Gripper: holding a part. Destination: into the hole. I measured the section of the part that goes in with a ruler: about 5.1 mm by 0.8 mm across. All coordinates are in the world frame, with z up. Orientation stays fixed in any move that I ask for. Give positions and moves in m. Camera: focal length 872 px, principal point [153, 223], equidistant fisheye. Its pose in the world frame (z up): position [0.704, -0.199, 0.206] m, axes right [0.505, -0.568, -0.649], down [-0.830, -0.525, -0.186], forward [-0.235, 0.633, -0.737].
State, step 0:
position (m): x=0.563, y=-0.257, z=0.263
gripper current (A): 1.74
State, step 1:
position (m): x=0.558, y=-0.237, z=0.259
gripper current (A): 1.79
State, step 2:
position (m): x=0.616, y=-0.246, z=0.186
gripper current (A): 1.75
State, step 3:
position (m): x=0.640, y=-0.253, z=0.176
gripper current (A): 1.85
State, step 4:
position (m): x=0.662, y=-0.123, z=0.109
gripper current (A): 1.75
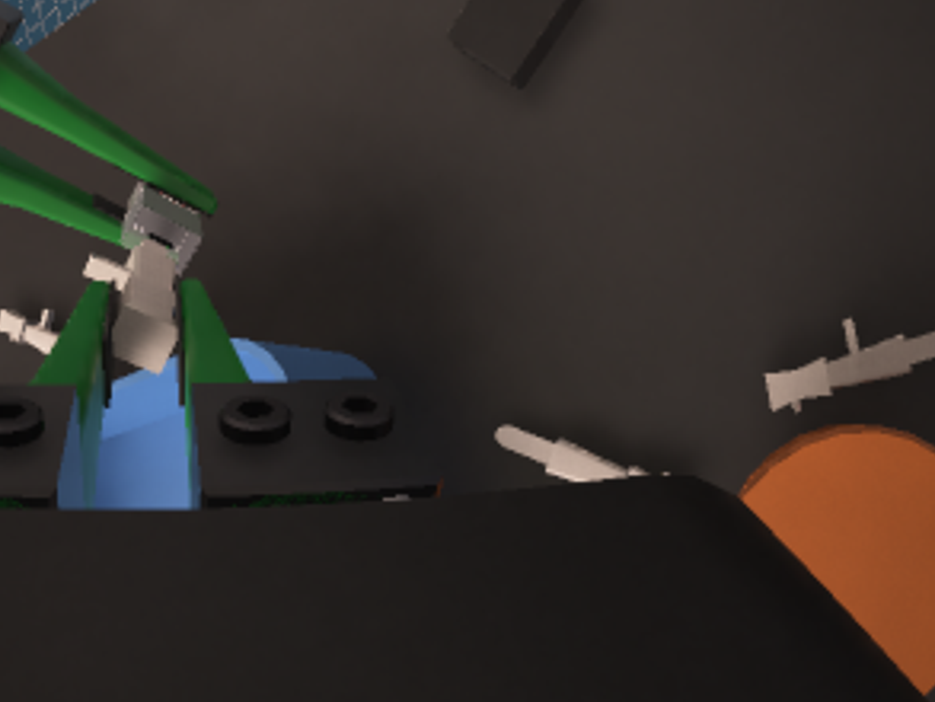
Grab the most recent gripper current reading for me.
1.75 A

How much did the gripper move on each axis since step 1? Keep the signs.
x=0.104, y=0.114, z=-0.150
